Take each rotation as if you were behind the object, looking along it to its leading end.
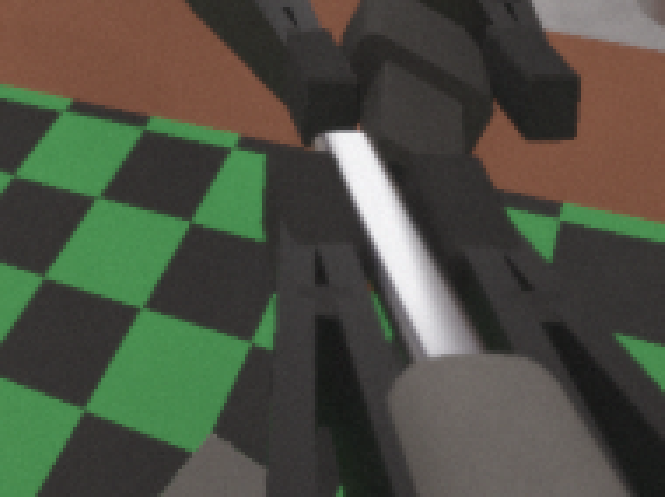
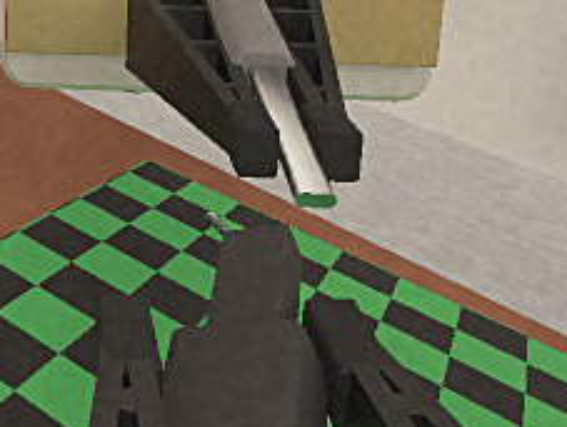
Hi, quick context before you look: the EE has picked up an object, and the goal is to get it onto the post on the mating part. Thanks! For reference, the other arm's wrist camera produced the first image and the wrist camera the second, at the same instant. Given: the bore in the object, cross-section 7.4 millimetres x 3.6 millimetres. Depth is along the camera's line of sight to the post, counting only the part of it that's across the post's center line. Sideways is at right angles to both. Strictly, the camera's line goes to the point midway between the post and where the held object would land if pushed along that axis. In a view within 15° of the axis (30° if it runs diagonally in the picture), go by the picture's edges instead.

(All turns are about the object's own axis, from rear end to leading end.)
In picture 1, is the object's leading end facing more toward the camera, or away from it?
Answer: toward

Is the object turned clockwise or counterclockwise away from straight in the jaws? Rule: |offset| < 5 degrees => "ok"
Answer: counterclockwise

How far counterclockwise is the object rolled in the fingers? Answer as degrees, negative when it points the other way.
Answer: 26.4
